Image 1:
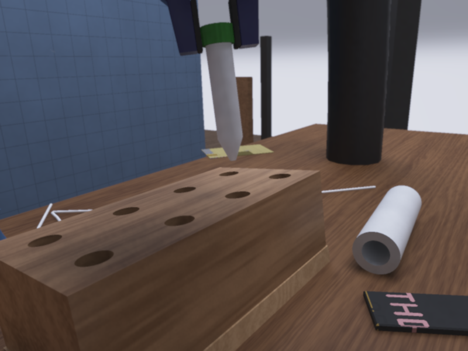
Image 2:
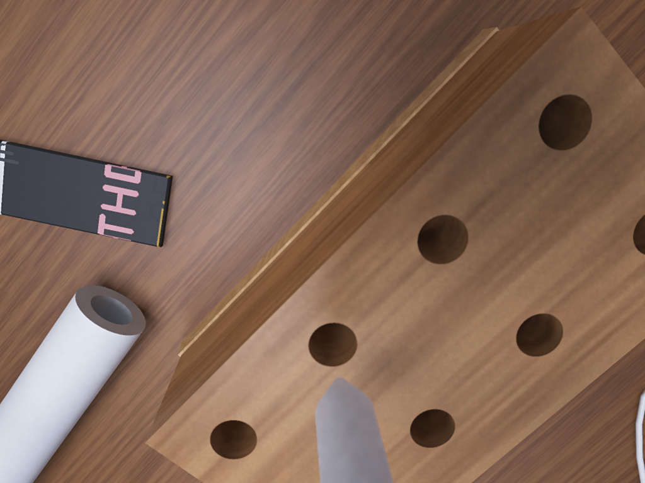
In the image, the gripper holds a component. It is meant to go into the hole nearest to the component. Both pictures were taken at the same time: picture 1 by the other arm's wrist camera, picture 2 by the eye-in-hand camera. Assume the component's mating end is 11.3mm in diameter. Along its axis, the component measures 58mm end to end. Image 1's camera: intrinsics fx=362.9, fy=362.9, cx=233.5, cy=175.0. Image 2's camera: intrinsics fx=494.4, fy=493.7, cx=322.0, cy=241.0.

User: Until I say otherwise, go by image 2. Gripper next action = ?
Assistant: It's lined up and straight, so guide it straight in.
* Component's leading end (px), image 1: (233, 160)
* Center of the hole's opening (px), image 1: (237, 194)
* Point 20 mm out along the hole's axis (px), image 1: (232, 152)
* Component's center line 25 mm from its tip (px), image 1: (226, 104)
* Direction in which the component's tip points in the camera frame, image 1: [0.12, 0.97, 0.20]
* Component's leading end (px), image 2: (339, 383)
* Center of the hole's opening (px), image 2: (332, 345)
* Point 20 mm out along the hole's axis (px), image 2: (340, 392)
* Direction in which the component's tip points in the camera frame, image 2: [-0.06, -0.29, 0.95]
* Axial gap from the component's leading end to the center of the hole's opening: 17 mm
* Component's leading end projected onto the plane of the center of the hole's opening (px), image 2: (333, 344)
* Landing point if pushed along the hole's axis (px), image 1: (237, 194)
